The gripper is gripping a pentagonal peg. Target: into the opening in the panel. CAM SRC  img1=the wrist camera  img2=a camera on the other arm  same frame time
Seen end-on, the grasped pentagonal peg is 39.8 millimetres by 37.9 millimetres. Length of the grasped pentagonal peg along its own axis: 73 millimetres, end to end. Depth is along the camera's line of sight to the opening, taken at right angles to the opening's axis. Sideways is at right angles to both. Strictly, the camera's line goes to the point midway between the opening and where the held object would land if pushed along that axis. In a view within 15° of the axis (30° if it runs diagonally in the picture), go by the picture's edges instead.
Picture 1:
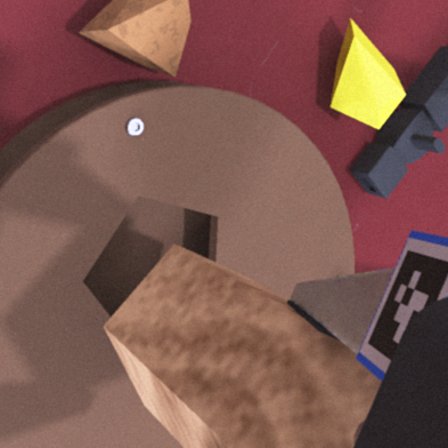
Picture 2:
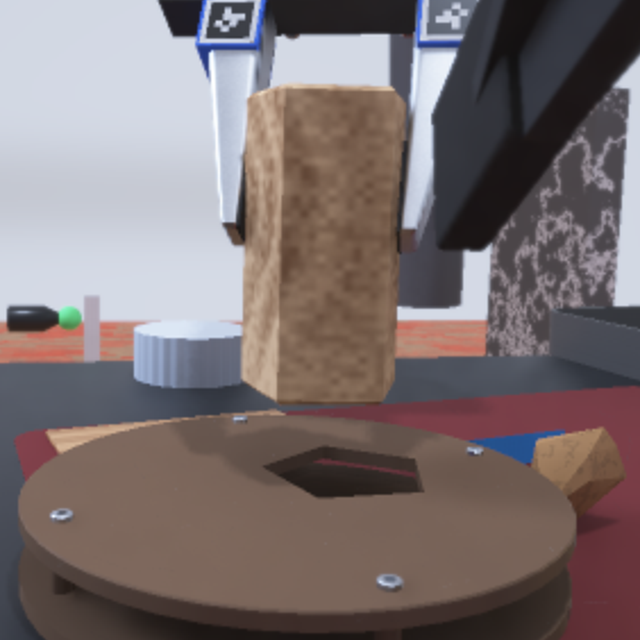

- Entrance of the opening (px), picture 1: (159, 270)
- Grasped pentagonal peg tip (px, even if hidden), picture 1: (180, 323)
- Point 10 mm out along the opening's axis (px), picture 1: (177, 282)
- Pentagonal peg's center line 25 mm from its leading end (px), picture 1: (239, 369)
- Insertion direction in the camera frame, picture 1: [-0.45, -0.19, 0.87]
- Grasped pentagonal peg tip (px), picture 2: (321, 389)
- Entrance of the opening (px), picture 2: (348, 470)
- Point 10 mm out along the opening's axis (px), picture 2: (349, 432)
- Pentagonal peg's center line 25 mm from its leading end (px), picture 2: (324, 290)
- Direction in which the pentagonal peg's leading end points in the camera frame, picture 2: [-0.02, 0.99, 0.12]
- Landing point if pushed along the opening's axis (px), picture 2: (318, 466)
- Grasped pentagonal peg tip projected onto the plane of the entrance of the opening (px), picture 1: (143, 295)
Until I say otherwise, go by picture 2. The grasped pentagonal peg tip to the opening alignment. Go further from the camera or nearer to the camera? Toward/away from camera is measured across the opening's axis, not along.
Nearer
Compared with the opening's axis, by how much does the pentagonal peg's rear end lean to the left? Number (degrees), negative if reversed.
0
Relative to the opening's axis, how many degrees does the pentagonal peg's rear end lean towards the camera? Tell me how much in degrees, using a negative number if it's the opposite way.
0
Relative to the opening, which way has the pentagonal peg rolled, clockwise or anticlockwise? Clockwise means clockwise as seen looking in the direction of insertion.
Clockwise
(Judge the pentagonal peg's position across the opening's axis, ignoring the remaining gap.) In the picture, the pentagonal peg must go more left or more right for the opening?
More right
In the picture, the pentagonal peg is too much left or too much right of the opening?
Too much left
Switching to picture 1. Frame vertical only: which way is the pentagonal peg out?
Toward the bottom
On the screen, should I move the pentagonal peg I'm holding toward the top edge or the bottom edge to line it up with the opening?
top
